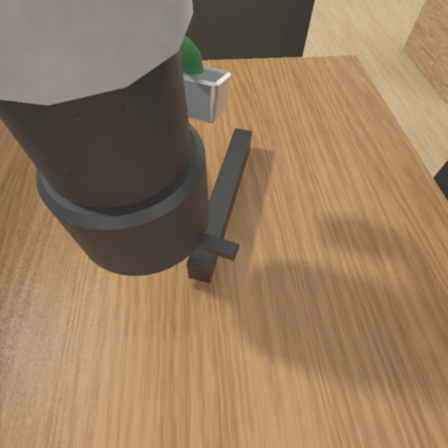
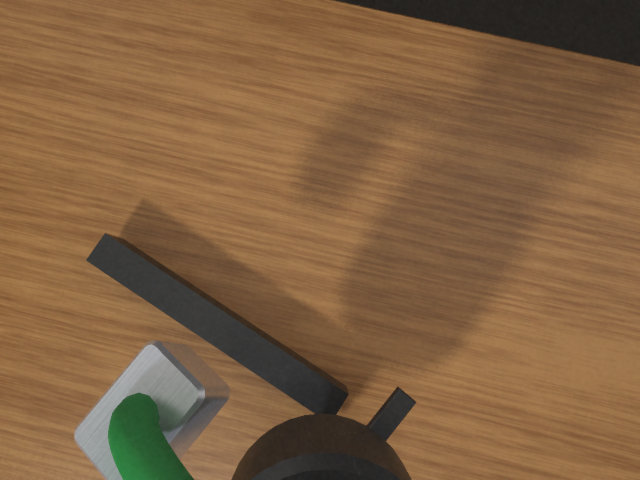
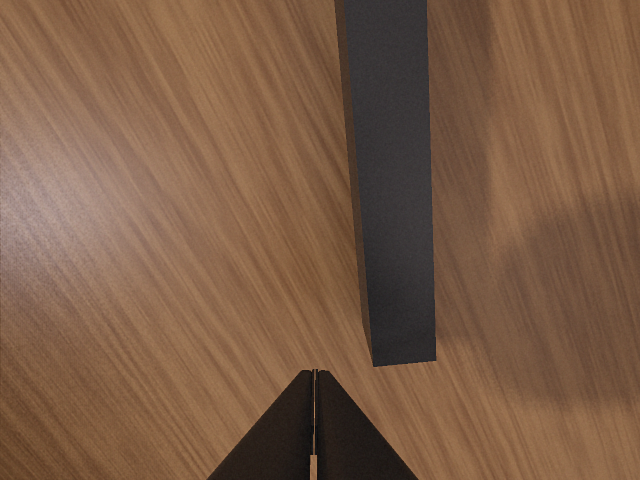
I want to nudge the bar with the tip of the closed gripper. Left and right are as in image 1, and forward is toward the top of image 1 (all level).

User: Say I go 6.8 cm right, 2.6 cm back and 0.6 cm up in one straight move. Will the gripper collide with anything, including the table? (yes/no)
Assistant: no
